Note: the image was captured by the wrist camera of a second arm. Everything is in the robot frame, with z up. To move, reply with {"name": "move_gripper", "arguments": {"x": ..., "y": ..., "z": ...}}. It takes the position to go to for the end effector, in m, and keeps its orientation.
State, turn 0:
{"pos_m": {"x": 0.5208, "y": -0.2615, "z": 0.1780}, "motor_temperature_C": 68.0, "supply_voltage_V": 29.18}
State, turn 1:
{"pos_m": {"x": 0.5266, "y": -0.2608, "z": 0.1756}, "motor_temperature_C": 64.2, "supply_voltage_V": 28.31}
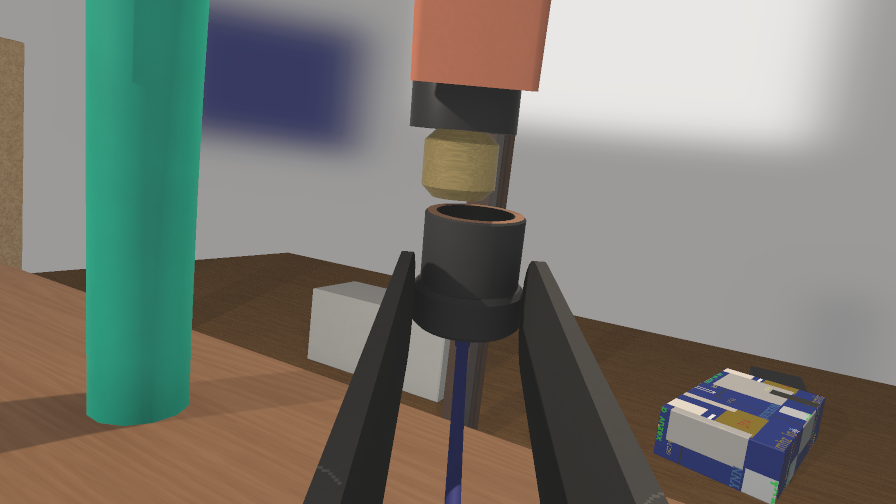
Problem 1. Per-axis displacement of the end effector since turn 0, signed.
{"x": 0.0058, "y": 0.0007, "z": -0.0024}
